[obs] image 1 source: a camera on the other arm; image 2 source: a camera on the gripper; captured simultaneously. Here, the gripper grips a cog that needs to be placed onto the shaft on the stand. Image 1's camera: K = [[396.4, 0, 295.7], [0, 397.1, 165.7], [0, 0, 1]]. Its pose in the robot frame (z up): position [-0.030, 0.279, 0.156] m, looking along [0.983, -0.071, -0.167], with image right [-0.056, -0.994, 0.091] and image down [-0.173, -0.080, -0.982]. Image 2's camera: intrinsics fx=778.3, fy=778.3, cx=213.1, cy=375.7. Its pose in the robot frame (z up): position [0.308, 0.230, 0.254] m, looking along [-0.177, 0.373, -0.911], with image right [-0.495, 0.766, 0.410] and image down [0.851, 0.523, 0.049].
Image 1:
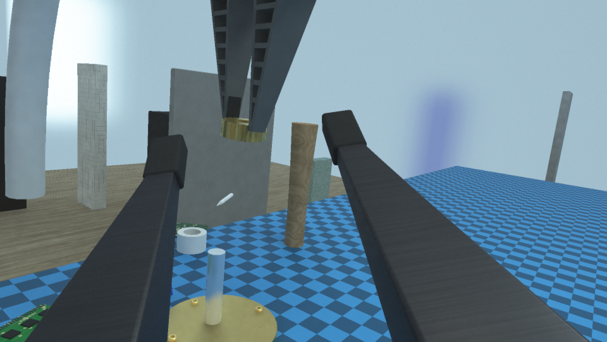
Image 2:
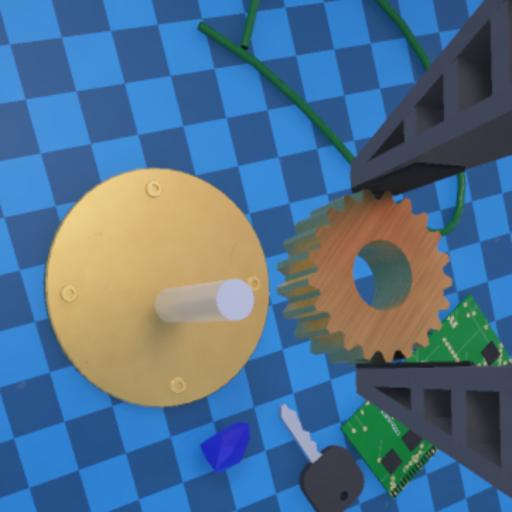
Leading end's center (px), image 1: (243, 137)
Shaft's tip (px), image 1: (216, 251)
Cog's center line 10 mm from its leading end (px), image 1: (244, 123)
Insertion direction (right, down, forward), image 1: [-0.09, 0.98, 0.17]
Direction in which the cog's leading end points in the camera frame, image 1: [-0.15, 0.96, 0.24]
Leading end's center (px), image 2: (347, 284)
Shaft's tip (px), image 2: (235, 299)
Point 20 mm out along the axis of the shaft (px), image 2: (266, 296)
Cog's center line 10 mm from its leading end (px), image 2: (378, 276)
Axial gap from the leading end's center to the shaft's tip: 83 mm
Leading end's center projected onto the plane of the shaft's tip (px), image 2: (187, 301)
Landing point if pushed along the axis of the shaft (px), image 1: (235, 248)
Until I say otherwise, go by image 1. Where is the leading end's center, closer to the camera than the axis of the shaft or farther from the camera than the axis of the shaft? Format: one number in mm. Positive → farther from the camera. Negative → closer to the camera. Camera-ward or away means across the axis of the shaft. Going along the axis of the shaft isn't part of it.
8
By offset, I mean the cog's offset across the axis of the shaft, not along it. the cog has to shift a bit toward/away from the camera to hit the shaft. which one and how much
toward, 8 mm
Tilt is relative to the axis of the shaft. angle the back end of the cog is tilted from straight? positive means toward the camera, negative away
+5°
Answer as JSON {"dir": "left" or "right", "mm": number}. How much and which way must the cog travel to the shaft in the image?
{"dir": "left", "mm": 14}
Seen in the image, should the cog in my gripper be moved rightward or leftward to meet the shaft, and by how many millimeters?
Leftward, 14 mm
